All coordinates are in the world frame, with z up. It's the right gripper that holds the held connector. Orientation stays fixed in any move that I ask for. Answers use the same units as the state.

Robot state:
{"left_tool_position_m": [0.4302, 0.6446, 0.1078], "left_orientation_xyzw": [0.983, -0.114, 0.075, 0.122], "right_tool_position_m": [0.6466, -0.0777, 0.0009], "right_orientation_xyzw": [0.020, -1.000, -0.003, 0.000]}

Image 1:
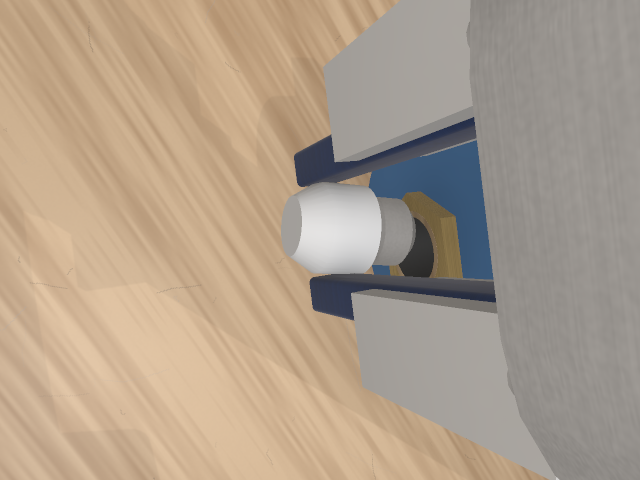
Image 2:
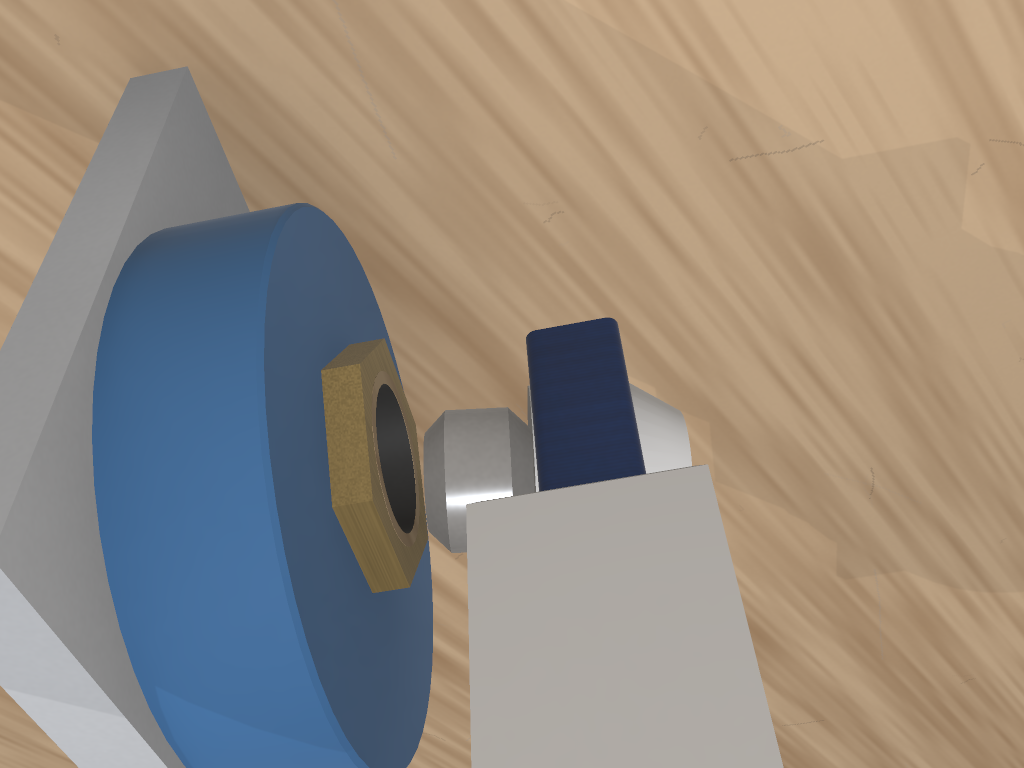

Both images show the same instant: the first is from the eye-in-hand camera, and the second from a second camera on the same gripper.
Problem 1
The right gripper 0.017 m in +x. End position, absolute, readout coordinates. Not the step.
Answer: [0.6636, -0.0777, 0.0009]

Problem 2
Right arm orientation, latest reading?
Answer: [0.020, -1.000, -0.003, 0.000]
